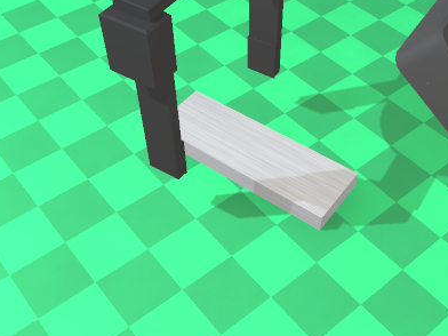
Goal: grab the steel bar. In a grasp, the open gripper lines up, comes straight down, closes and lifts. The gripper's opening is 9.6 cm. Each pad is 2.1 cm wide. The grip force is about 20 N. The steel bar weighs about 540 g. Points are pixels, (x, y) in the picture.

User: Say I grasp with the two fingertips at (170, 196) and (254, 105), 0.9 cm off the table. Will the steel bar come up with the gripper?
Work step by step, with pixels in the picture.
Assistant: Way in: clear.
The fingers overlap it by 0.3 cm from their tips.
Width at the pads: 4.3 cm
Once gripped, the pads press on it head-on.
Weight: about 540 g
Center of mass: (252, 154), 2.3 cm horizontally from the middle of where it's gripped
The pads can hold that.
Answer: Yes.
